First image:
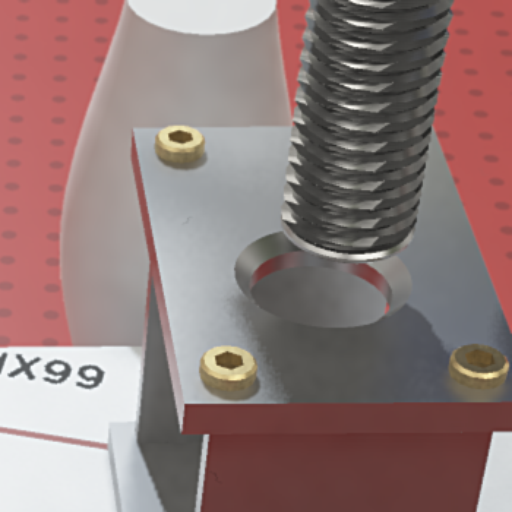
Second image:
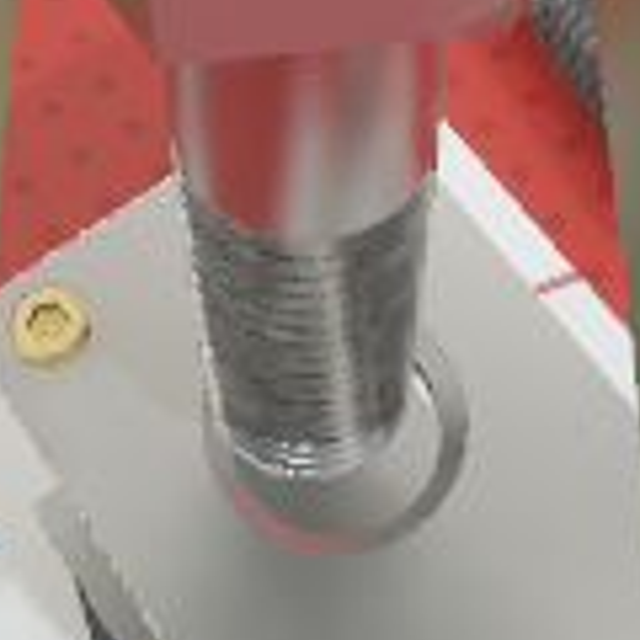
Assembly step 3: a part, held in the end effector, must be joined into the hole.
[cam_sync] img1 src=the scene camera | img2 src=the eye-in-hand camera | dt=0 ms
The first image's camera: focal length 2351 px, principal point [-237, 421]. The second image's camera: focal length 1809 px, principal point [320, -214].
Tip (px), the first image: [346, 228]
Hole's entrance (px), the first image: [322, 276]
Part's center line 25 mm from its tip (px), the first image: [374, 41]
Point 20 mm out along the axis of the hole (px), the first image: [343, 133]
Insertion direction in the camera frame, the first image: [0.03, 0.78, 0.62]
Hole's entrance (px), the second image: [335, 416]
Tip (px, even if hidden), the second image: [307, 379]
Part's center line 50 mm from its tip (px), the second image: [305, 42]
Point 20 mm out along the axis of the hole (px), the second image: [337, 318]
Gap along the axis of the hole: 7.8 mm
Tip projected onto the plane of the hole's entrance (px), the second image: [308, 415]
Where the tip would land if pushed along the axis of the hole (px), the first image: [338, 282]

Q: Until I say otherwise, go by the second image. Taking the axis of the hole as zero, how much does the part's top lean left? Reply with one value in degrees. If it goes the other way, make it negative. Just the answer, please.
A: 0

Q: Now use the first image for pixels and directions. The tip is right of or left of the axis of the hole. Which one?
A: Right

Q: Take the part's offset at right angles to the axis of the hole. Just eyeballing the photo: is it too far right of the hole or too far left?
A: It's too far right.

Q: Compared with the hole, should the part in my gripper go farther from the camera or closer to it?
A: It should go farther from the camera.

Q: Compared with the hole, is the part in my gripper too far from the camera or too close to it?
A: It's too close to the camera.
